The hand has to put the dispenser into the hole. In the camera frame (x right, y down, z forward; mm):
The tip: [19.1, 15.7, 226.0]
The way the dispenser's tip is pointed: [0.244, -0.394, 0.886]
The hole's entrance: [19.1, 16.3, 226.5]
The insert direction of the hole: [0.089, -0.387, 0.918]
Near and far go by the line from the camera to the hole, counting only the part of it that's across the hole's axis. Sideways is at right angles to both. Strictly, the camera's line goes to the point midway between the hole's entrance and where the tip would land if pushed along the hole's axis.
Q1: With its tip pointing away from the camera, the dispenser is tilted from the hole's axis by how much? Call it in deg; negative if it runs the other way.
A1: -1.0
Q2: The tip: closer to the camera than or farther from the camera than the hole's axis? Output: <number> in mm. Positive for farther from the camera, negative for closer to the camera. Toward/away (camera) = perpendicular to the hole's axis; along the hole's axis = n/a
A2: -0.8
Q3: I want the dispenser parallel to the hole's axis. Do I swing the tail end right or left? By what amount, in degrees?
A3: Right, 9.0 deg
